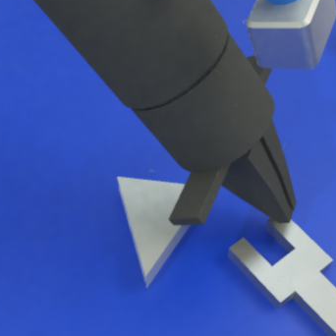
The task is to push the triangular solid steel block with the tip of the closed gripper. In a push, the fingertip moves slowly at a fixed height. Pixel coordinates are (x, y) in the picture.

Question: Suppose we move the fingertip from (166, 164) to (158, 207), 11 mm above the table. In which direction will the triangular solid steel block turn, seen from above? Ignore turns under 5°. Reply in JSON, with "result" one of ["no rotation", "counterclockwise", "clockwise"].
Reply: {"result": "no rotation"}
